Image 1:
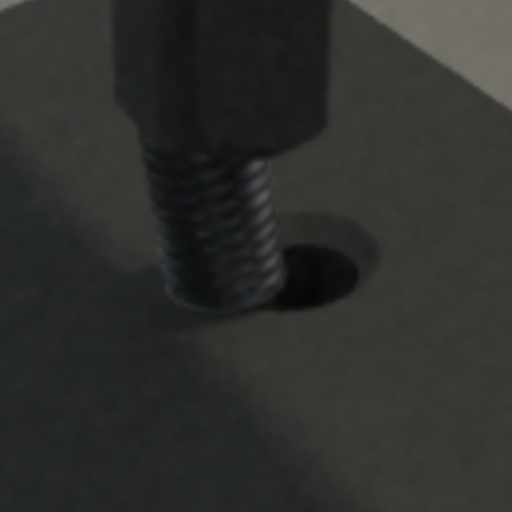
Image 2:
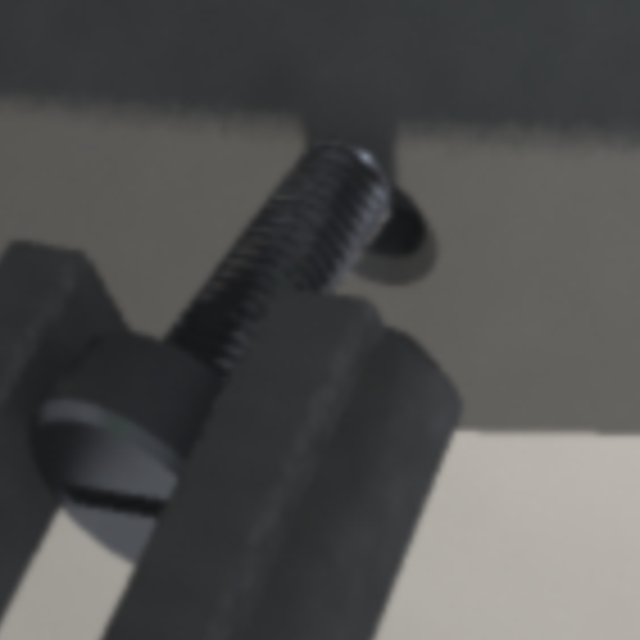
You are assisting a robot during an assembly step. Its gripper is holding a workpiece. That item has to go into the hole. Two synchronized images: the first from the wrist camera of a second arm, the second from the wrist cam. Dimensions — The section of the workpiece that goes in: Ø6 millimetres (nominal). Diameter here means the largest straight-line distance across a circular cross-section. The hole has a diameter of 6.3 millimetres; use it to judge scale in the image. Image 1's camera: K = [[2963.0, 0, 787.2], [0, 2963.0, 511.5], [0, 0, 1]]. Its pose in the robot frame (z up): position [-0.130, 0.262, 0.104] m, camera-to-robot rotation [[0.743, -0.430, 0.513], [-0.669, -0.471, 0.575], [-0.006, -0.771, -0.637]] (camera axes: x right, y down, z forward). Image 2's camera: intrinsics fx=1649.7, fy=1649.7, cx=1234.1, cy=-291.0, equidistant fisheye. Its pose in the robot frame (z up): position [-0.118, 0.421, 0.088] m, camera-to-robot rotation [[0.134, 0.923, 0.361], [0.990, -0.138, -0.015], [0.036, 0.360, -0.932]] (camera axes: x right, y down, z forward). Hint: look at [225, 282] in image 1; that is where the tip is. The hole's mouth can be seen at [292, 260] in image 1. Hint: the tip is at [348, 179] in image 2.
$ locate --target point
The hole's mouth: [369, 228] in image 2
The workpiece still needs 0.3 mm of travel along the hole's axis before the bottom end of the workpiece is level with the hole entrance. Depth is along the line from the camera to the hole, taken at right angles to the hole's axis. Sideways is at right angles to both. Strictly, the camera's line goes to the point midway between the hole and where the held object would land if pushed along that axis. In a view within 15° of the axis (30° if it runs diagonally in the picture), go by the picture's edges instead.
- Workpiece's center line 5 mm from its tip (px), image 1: [213, 197]
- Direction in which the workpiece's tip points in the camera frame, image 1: [-0.01, 0.75, 0.66]
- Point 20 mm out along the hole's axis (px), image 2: [225, 474]
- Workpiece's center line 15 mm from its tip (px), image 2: [226, 351]
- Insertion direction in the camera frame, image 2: [-0.04, -0.36, 0.93]
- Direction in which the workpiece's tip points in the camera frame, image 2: [0.00, -0.35, 0.94]
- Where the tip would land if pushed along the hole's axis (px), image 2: [350, 176]
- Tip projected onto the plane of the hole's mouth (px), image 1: [226, 286]
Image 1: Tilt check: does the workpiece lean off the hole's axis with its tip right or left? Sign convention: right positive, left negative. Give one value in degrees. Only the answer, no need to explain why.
-0.2
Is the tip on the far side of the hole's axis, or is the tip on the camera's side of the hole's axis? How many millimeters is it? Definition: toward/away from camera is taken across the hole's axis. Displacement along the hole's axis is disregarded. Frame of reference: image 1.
1.5 mm to the camera's side
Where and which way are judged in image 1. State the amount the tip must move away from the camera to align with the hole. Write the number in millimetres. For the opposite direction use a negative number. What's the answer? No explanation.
1.5
